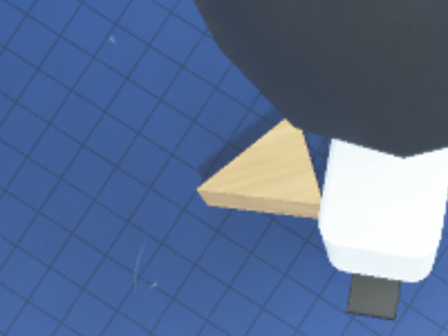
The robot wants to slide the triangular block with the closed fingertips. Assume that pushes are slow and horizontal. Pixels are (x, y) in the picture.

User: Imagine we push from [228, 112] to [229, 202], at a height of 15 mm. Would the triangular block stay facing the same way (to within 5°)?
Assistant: No

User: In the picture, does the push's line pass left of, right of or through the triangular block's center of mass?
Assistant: Left of it

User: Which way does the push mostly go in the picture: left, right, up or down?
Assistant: down
